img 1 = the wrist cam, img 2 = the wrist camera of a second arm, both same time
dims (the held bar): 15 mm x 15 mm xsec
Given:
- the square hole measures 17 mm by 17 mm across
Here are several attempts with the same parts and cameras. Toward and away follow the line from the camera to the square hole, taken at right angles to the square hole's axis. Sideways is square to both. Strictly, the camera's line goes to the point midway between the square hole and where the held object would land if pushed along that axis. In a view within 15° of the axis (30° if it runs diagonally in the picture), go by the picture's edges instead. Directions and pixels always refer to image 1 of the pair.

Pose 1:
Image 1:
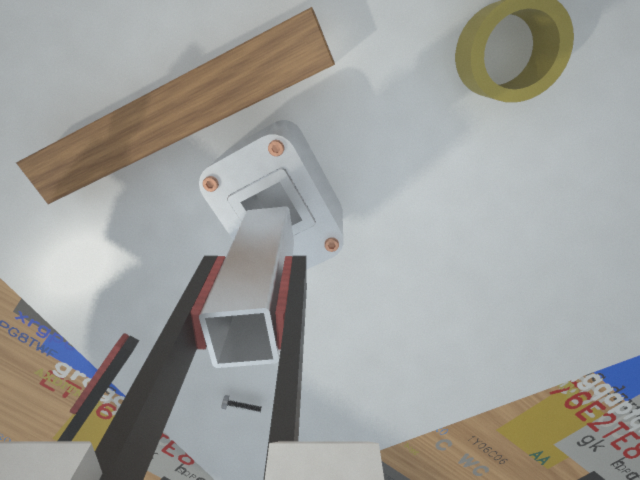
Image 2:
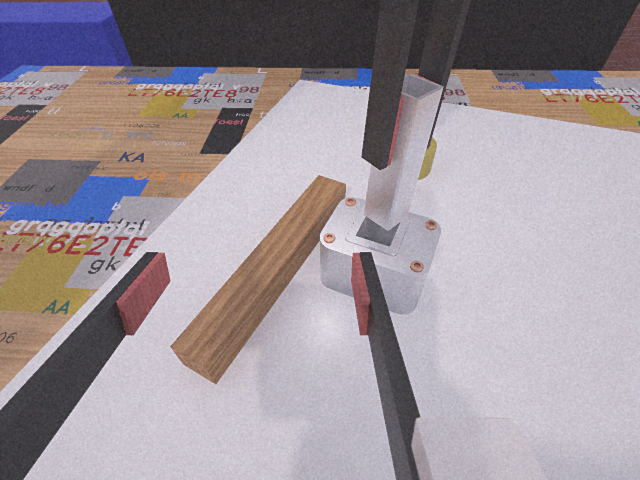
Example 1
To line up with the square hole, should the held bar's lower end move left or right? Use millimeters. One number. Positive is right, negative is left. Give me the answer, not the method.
-2
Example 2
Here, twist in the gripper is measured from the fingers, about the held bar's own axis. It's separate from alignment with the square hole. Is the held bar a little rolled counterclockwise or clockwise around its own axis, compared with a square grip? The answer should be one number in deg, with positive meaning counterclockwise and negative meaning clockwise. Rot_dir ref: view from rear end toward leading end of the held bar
6.0
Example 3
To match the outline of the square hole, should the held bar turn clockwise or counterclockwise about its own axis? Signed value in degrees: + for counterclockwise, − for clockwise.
22.2
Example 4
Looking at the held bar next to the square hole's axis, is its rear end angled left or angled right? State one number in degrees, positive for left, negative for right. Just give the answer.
-2.1

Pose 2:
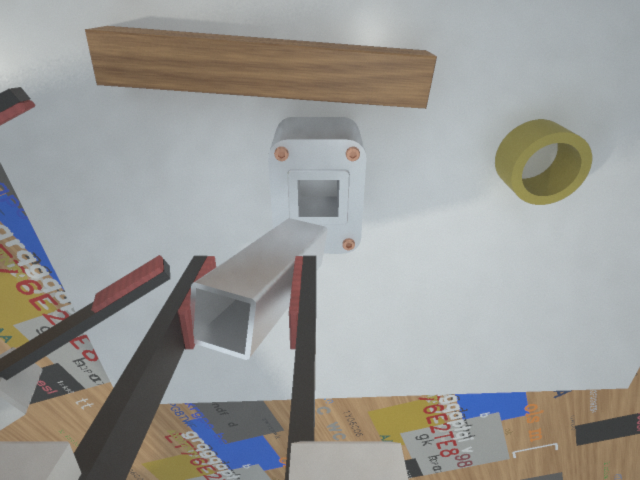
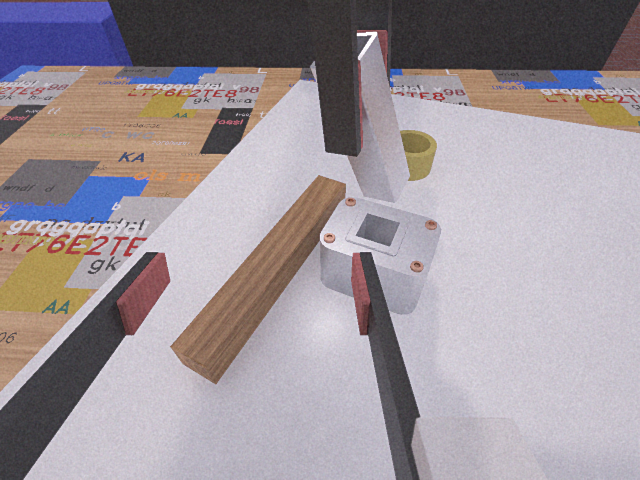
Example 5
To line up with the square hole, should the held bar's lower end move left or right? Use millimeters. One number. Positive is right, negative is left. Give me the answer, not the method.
5
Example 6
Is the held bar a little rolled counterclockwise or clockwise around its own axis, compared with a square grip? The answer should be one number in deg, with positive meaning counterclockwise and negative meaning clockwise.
-9.3
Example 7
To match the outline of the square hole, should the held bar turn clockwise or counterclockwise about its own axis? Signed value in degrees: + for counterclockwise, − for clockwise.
7.2
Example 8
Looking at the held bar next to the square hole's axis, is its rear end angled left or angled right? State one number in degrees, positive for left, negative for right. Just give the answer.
16.0

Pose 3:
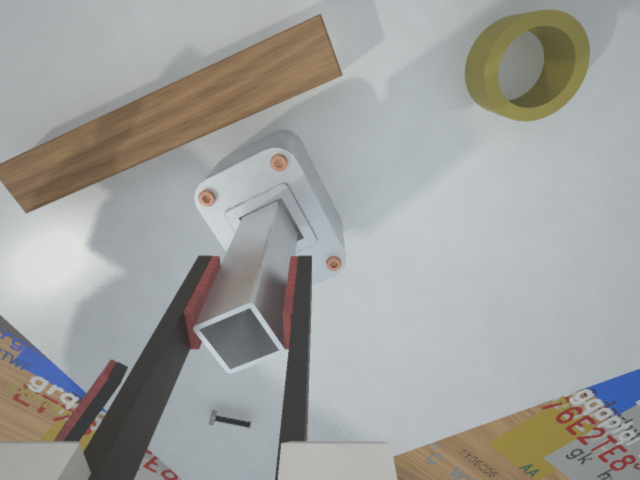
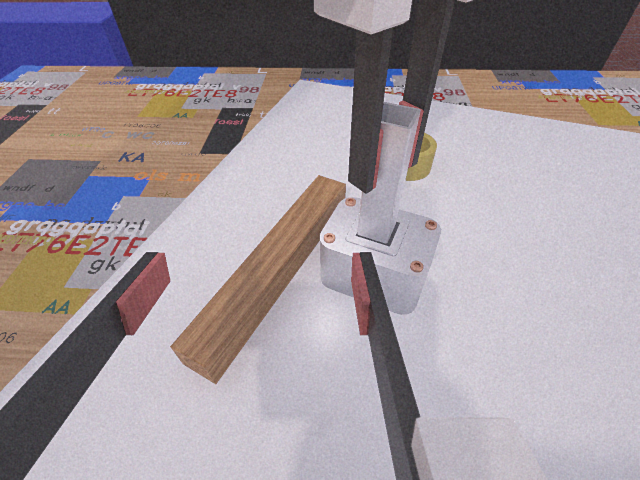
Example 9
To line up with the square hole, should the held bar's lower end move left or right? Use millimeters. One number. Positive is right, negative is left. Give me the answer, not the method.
1
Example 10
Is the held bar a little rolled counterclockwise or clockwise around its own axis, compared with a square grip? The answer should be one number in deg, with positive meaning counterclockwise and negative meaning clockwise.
26.1
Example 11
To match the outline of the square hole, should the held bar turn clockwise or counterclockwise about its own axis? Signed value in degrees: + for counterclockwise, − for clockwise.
0.0
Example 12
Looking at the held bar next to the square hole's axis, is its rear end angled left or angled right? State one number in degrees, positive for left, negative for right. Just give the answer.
-0.3

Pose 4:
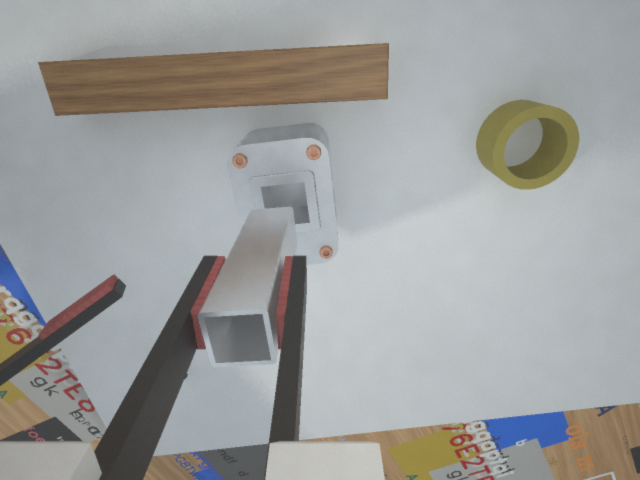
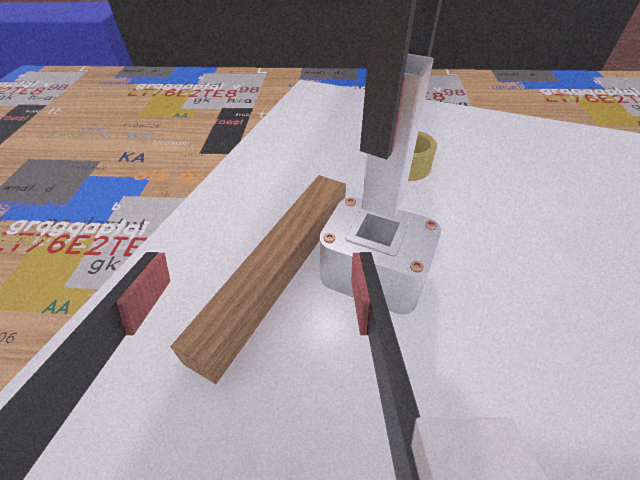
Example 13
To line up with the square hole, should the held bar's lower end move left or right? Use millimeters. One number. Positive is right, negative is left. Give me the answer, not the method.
2
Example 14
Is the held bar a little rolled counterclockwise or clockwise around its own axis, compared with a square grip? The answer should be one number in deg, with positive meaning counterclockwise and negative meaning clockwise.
5.4
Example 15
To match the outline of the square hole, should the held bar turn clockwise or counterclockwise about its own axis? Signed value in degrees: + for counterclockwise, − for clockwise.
1.3
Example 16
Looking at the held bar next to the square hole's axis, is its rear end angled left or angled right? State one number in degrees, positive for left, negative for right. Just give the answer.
0.9

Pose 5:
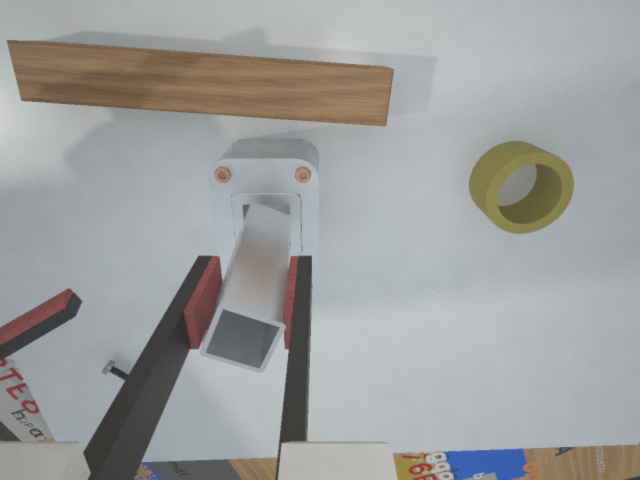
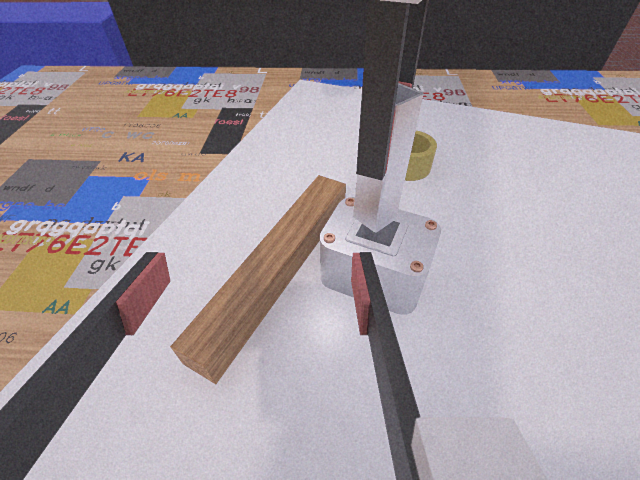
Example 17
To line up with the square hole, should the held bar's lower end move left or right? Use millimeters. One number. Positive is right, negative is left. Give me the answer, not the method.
1
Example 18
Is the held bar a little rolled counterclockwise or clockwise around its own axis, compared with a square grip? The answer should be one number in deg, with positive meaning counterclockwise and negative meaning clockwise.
-23.9
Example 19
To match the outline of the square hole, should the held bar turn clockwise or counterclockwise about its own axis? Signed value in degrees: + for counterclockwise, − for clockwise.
23.9
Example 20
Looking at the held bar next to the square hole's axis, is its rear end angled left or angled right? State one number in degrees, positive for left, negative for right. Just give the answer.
-2.3

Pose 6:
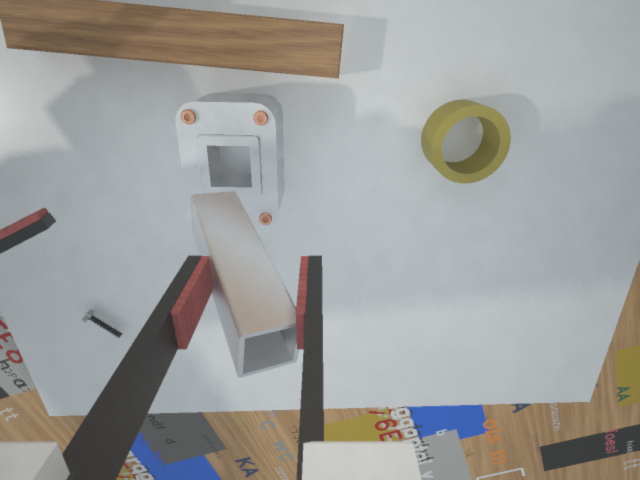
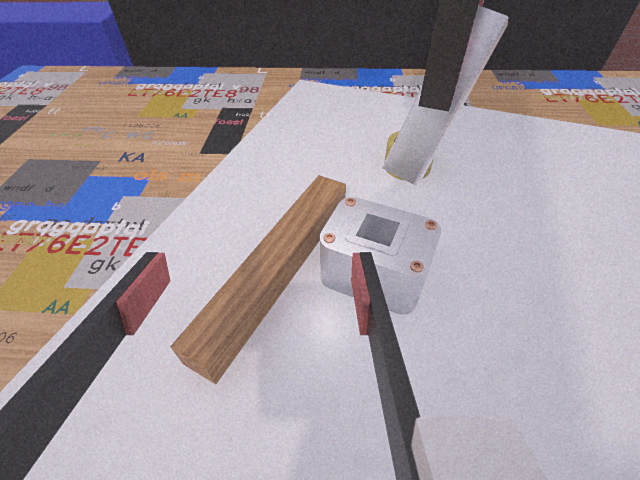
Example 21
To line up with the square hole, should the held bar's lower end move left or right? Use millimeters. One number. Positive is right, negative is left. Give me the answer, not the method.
-1
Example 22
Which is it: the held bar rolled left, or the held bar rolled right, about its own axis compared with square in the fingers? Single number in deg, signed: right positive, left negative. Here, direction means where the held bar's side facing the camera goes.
9.4
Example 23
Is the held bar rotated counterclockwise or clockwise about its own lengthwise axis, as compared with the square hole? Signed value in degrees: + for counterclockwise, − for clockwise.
-5.4
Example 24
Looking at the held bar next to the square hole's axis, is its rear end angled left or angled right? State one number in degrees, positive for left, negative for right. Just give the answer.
-23.8
